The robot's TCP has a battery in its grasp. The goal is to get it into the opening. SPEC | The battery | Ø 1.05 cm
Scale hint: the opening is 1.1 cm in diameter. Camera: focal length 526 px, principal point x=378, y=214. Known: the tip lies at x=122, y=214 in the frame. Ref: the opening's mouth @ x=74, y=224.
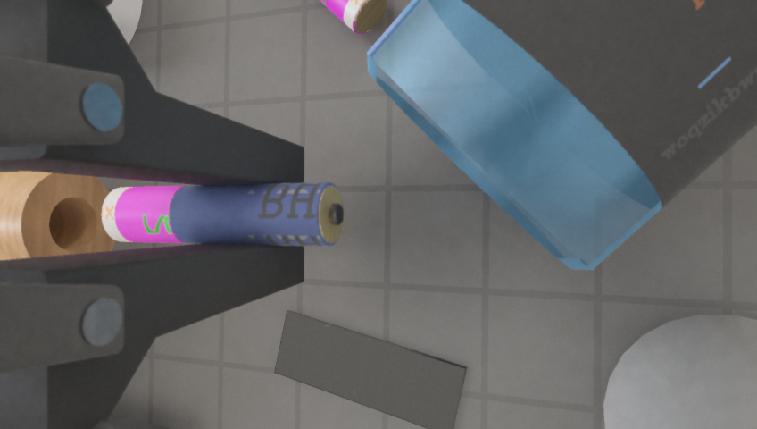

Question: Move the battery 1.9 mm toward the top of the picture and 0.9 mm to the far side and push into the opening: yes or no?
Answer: No. That move goes the wrong way. Move the battery 1.9 mm toward the bottom of the picture and 0.9 mm to the far side. Then slide it straight in.
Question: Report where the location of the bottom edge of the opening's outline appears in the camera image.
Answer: x=73, y=251
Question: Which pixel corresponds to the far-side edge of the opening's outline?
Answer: x=97, y=223
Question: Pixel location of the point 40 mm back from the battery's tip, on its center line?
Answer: x=310, y=214
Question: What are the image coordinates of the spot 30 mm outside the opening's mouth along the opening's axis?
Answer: x=197, y=225
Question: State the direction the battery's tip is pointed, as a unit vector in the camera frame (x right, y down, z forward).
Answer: [-0.94, 0.00, 0.34]
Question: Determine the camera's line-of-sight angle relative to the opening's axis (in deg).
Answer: 40°
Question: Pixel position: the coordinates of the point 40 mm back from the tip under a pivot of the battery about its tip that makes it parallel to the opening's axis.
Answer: x=310, y=214
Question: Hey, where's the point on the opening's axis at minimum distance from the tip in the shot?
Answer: x=126, y=224
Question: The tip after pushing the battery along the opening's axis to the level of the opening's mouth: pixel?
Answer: x=70, y=214
